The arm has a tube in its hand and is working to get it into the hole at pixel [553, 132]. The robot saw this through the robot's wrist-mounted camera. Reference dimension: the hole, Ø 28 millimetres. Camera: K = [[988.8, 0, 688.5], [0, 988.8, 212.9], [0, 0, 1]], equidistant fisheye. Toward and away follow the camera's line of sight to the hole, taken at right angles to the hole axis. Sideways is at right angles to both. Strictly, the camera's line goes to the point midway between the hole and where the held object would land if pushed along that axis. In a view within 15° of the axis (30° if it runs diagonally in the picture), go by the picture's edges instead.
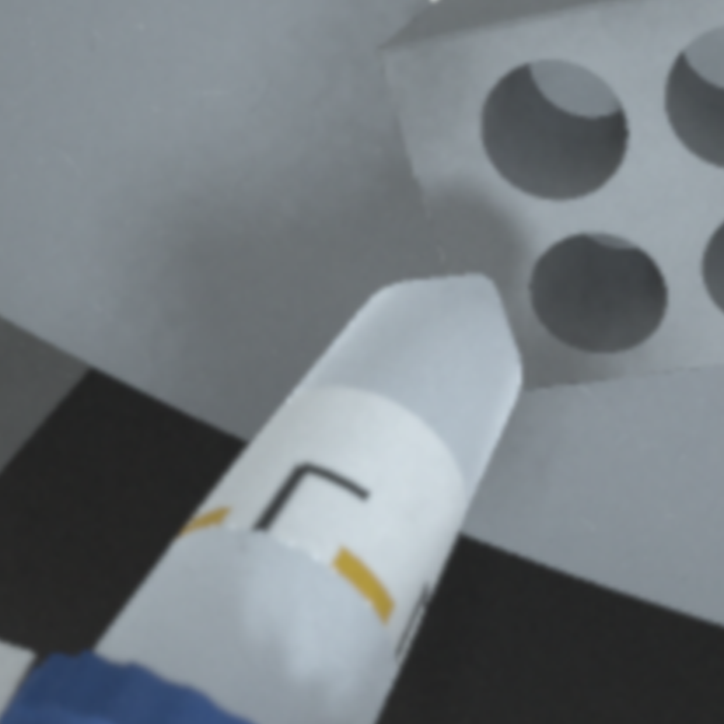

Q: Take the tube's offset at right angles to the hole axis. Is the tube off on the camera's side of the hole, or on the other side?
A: the other side

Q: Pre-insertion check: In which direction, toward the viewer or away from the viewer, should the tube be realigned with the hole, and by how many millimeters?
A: Toward the viewer, 16.9 mm

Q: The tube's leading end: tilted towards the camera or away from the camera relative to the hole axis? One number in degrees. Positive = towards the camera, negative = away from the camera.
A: -3

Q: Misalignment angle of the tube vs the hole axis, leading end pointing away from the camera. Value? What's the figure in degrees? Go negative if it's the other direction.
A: 3

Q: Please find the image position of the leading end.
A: (478, 292)

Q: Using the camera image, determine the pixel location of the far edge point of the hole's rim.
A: (524, 192)

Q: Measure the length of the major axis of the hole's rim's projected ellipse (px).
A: 151 px

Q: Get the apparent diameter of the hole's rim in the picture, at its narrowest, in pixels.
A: 138 px

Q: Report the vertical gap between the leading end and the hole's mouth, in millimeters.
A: 33.1 mm

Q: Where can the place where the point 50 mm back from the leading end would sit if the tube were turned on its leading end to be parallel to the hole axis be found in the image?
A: (386, 498)

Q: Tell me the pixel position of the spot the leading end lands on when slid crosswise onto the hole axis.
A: (516, 209)

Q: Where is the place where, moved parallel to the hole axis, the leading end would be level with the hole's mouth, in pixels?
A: (518, 205)
